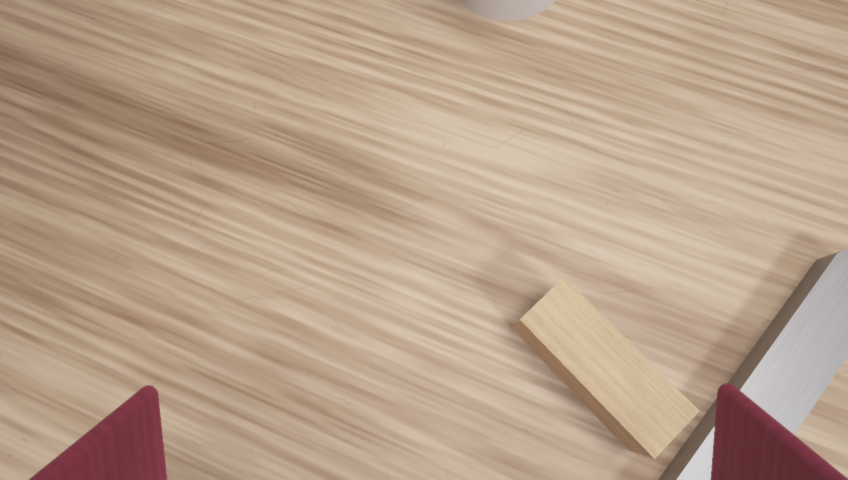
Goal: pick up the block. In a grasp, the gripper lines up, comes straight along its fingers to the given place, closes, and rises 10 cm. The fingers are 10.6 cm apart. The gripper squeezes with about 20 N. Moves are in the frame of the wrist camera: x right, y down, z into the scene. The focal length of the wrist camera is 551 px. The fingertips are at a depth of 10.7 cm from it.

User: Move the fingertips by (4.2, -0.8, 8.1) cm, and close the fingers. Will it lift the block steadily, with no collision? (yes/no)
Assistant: no

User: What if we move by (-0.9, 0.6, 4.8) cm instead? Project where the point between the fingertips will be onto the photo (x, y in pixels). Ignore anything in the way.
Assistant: (398, 397)

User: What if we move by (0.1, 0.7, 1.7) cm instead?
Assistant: (437, 442)

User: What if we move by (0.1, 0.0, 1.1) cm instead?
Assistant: (438, 417)

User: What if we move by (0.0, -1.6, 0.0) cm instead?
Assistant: (433, 356)
